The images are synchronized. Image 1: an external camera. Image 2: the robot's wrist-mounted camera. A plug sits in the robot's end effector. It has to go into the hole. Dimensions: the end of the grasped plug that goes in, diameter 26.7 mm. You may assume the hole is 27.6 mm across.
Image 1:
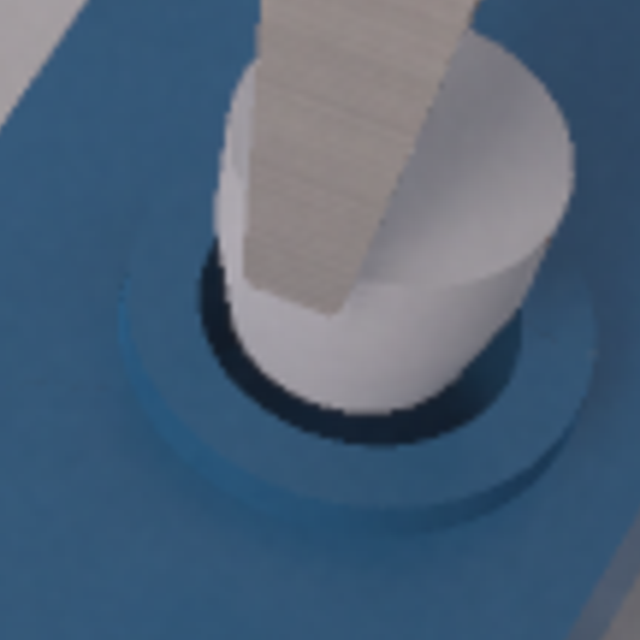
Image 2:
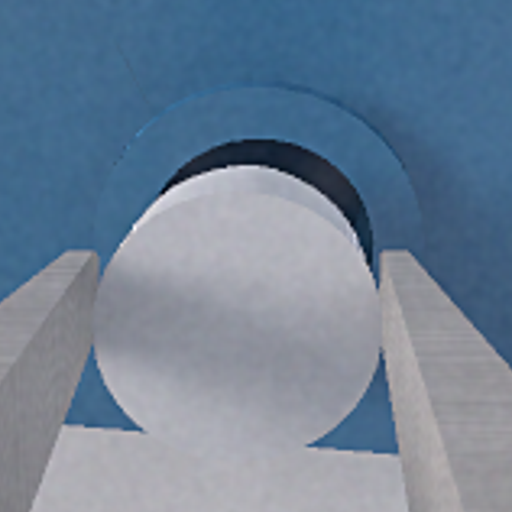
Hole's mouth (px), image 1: [360, 311]
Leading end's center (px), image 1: [353, 310]
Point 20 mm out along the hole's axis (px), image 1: [401, 171]
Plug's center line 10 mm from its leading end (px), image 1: [373, 241]
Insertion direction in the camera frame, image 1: [-0.04, 0.60, 0.80]
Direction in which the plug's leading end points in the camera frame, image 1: [-0.04, 0.60, 0.80]
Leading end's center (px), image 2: [248, 249]
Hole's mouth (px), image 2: [259, 249]
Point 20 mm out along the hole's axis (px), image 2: [253, 316]
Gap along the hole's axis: 1 mm
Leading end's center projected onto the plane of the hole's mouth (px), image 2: [249, 245]
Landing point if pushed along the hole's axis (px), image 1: [350, 320]
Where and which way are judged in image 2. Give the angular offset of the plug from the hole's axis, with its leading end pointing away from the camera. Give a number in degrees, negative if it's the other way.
0
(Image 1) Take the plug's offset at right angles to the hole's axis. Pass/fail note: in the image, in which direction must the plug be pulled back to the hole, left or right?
Right
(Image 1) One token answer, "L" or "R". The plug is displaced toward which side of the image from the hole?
L
